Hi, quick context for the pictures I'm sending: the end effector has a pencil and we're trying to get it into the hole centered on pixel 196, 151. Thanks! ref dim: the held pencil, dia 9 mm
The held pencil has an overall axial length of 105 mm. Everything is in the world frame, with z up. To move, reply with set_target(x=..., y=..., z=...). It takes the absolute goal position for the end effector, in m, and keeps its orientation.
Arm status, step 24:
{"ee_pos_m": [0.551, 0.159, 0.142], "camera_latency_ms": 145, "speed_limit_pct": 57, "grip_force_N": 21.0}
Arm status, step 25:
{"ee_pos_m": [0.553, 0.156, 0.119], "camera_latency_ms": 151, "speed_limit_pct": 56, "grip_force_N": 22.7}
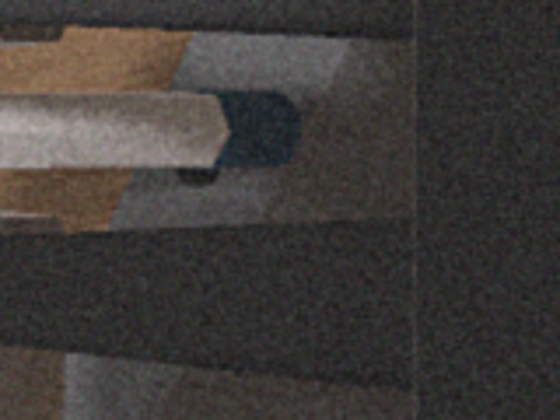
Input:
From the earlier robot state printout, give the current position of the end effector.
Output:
[0.553, 0.156, 0.119]
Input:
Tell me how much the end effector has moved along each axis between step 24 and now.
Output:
[0.002, -0.003, -0.023]
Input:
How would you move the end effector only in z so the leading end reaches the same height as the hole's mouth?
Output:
set_target(x=0.553, y=0.156, z=0.116)
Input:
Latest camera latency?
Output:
151 ms
